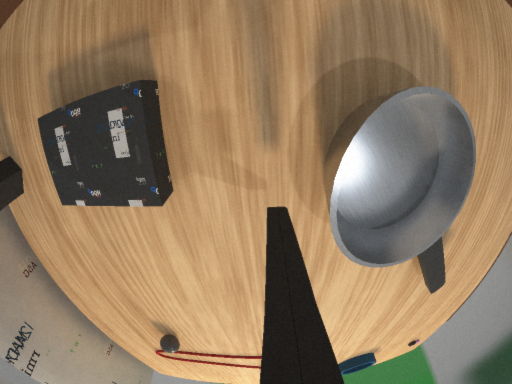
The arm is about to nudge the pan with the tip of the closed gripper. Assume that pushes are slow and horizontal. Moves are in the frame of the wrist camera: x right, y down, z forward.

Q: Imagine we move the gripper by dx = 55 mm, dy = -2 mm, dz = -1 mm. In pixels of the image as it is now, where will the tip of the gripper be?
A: (368, 204)

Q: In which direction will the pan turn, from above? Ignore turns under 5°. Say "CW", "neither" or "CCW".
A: neither

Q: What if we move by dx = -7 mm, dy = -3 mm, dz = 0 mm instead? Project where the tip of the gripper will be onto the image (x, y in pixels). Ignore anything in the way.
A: (263, 205)

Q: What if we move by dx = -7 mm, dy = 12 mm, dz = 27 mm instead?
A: (262, 224)

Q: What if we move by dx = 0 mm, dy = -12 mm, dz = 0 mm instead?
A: (276, 188)
